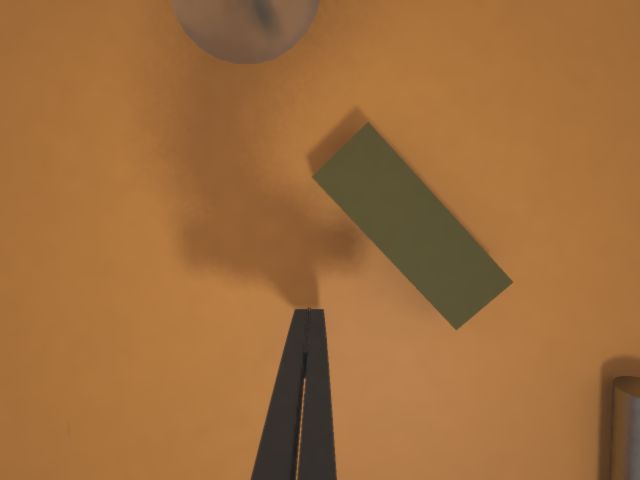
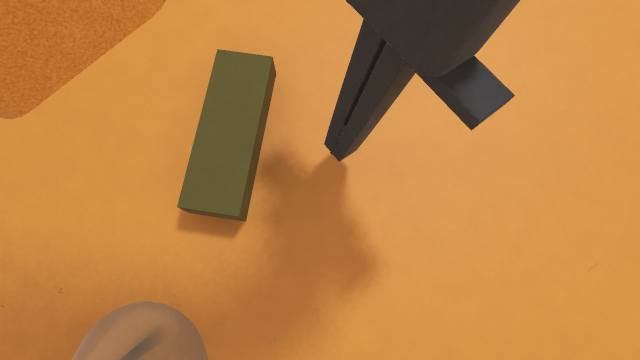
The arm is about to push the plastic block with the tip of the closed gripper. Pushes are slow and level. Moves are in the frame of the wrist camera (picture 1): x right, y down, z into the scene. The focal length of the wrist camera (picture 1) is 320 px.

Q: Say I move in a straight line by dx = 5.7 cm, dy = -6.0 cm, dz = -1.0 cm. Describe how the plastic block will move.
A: It slides, and turns clockwise by about 30° (seen from above).
